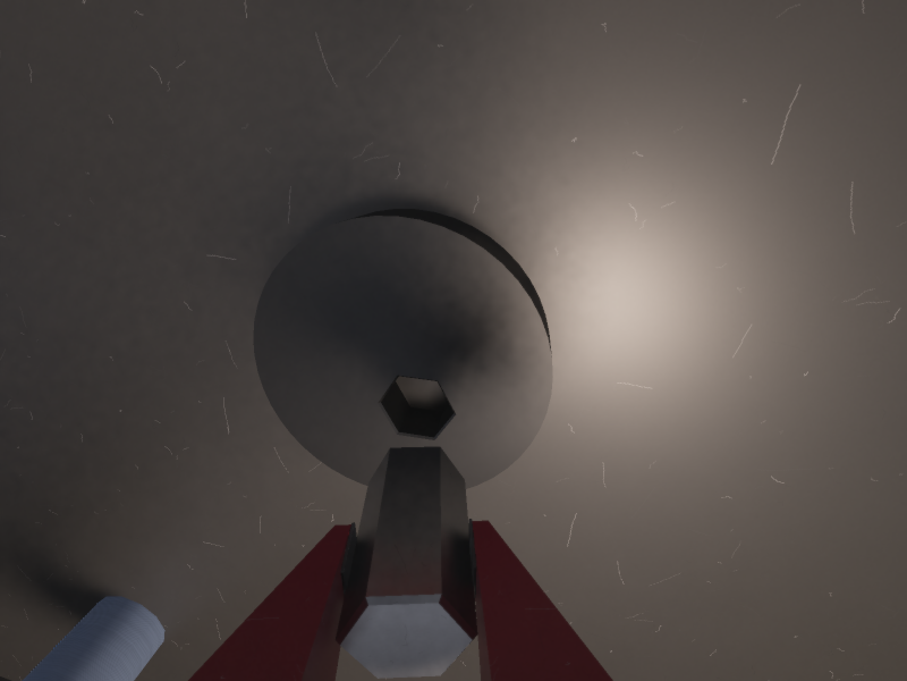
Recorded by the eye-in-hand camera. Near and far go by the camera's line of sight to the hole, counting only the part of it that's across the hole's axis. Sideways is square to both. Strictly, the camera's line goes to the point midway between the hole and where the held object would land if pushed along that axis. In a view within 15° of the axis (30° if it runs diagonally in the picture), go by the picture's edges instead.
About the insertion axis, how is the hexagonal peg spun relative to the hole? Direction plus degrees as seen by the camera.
CCW 4°

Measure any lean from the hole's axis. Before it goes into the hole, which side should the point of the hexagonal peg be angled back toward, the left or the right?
It should be angled back toward the right.

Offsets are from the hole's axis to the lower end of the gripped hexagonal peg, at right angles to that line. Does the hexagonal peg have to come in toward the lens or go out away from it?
out

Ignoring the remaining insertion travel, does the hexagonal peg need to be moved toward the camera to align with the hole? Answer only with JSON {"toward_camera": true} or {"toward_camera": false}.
{"toward_camera": false}

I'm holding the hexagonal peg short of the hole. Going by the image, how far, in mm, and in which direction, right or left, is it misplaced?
11 mm, right
